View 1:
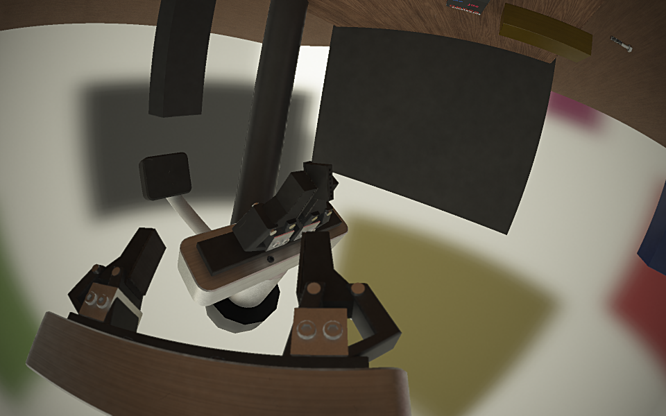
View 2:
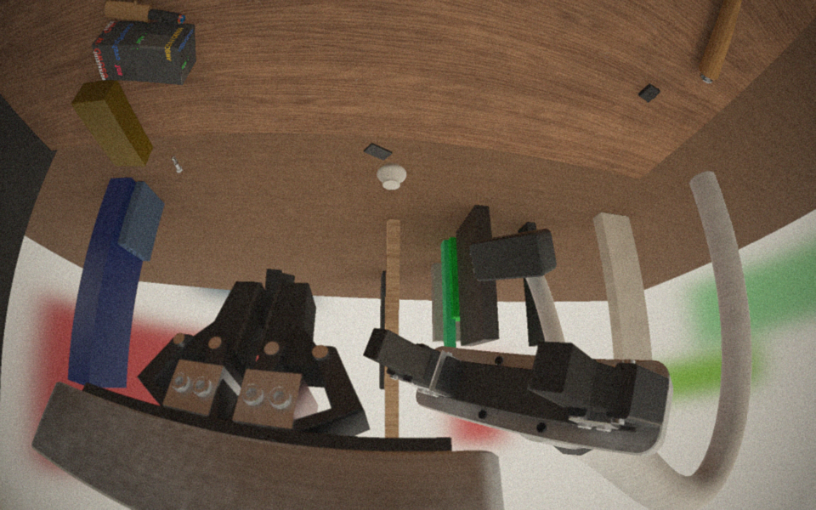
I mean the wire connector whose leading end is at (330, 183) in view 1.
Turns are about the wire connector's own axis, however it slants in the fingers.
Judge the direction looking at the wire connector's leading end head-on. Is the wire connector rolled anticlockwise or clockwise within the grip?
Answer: anticlockwise
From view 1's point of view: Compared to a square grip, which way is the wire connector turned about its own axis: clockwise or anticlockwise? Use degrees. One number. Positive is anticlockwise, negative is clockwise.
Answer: 4
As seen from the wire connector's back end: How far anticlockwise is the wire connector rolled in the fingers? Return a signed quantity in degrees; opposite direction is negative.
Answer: -4
